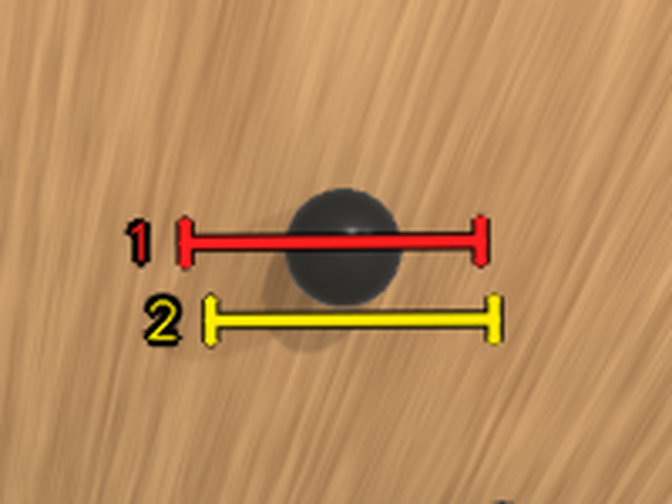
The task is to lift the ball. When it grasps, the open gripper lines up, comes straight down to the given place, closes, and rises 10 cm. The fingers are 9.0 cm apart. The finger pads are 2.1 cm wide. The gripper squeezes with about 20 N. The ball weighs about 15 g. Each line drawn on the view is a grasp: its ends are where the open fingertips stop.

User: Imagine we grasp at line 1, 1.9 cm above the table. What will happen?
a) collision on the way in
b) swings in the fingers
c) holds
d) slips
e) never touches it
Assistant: c
